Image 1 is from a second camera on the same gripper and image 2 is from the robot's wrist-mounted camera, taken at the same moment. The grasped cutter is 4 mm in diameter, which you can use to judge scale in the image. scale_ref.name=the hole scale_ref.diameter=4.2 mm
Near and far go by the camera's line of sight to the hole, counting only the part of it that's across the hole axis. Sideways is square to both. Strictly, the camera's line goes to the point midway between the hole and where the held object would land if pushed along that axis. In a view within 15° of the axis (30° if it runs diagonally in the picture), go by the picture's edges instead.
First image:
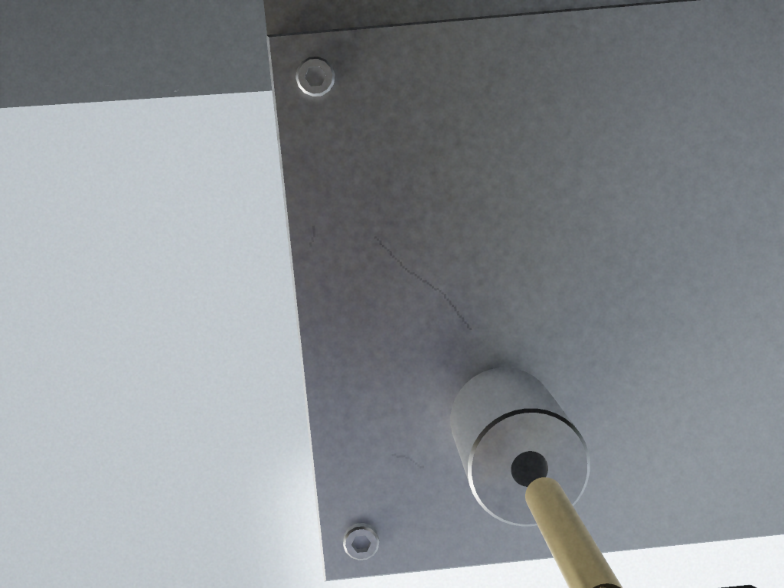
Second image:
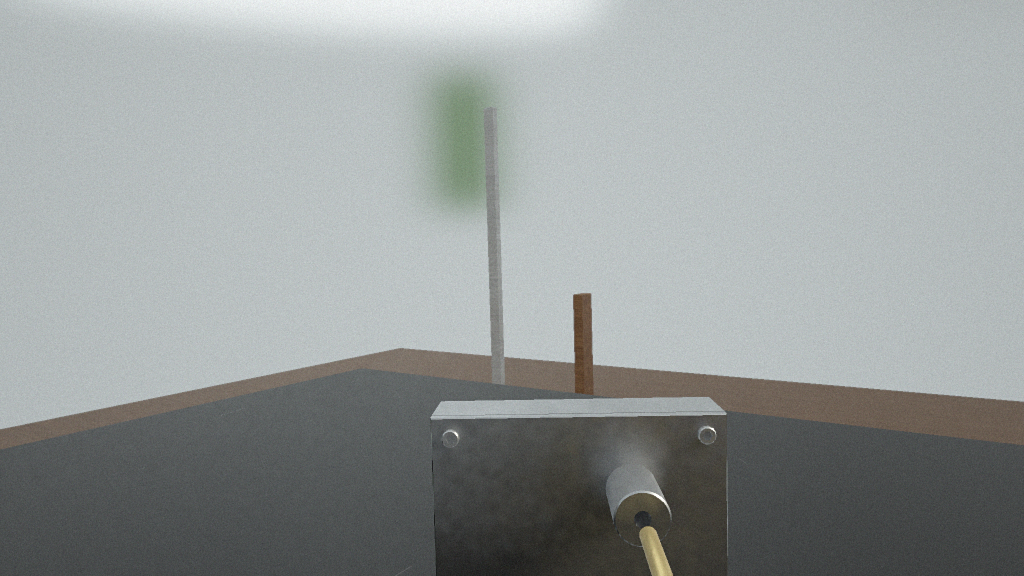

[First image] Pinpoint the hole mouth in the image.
(529, 469)
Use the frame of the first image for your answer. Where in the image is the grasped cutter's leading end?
(543, 494)
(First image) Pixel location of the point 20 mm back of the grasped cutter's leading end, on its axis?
(590, 579)
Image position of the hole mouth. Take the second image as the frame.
(642, 519)
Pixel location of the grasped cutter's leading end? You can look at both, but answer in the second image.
(647, 534)
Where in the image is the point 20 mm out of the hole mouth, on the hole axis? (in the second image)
(657, 560)
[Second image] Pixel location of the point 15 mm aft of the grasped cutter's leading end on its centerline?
(659, 567)
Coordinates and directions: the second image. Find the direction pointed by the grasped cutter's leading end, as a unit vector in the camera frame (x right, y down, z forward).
[0.06, -0.06, 1.00]
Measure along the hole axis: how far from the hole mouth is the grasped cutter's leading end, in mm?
7.7 mm
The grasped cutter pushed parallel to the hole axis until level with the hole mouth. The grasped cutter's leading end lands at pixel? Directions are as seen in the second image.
(642, 519)
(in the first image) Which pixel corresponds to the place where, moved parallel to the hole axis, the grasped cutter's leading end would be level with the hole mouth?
(530, 468)
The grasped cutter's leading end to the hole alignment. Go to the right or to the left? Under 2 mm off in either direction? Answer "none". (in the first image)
none
